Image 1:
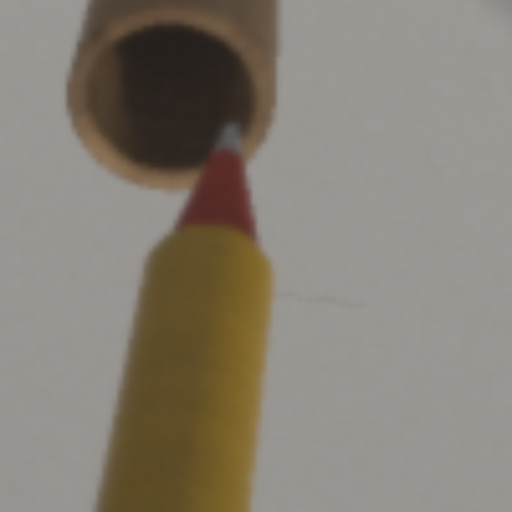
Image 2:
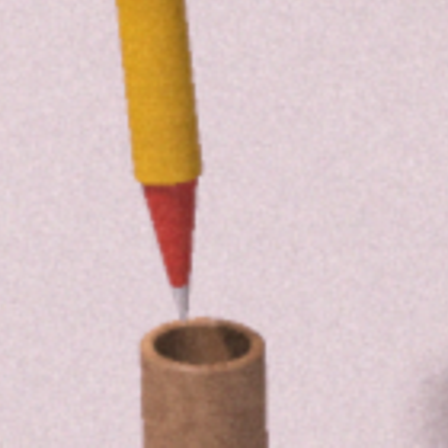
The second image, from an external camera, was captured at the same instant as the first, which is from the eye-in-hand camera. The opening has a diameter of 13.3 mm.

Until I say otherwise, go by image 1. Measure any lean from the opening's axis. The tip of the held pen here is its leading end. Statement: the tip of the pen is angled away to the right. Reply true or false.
true

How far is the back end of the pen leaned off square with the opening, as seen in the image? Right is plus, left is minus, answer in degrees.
-2°

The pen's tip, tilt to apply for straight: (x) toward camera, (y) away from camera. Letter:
y

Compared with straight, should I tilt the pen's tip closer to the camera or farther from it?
Farther from the camera.

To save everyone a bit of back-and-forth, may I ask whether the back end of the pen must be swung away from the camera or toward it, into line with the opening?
Toward

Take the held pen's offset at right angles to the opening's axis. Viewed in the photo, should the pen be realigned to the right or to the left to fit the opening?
Left
